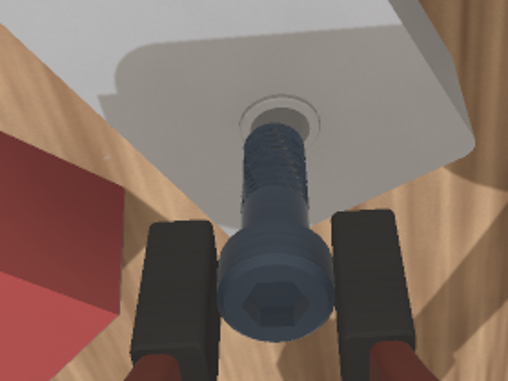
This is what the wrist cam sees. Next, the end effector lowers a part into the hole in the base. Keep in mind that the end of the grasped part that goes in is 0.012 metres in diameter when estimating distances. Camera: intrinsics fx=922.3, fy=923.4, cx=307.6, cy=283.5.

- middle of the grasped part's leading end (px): (274, 148)
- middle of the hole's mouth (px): (280, 130)
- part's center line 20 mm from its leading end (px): (275, 210)
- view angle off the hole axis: 43°
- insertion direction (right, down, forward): [-0.08, -0.79, 0.61]
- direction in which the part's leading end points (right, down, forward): [-0.03, -0.65, 0.76]
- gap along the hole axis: 14.7 mm
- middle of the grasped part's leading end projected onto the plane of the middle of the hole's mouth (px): (269, 96)
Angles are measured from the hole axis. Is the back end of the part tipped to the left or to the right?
left
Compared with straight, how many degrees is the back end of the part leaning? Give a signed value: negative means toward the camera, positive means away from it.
-12°
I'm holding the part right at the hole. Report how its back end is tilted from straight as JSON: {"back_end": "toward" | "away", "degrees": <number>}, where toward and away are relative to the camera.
{"back_end": "toward", "degrees": 12}
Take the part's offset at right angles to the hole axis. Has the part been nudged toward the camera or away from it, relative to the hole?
Toward it
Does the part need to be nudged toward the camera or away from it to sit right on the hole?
Away from it
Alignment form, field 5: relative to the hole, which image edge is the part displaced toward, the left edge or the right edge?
Left edge
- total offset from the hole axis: 9.3 mm
